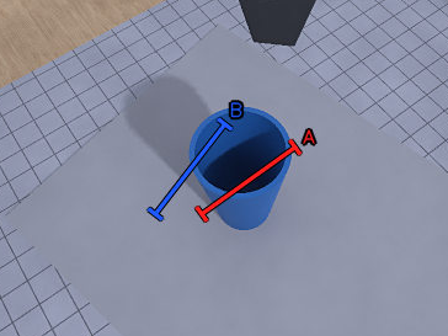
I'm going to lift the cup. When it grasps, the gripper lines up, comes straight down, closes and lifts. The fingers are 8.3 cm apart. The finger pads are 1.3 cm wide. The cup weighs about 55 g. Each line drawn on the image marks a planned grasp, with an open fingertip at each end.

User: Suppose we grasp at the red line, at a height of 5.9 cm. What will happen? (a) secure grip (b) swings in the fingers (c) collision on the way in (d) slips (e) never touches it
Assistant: a
